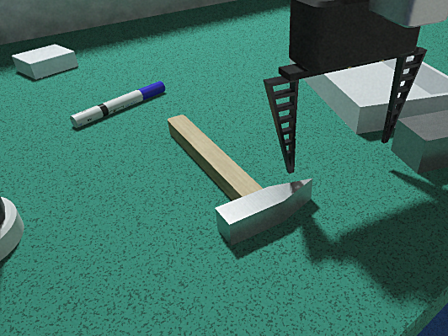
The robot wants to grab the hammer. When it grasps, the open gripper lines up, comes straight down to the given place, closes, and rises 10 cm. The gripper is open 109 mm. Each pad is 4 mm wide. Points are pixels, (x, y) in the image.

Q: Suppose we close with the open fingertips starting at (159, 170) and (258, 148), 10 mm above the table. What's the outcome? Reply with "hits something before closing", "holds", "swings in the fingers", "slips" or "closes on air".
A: swings in the fingers
